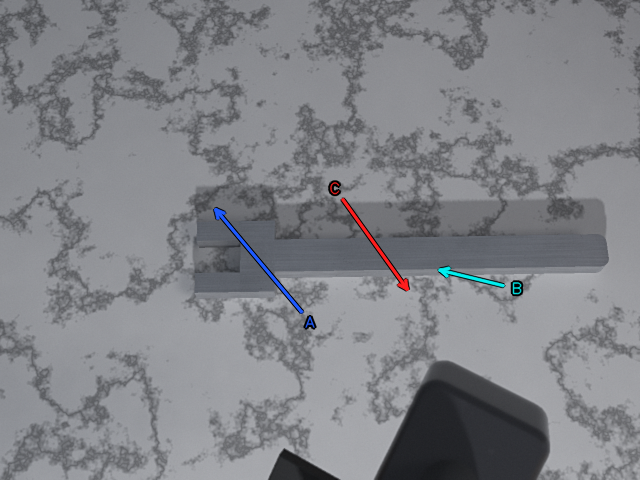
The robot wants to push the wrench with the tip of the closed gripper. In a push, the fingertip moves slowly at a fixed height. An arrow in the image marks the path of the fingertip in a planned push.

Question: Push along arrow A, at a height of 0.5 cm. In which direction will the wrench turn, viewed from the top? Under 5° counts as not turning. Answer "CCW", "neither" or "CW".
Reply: CW
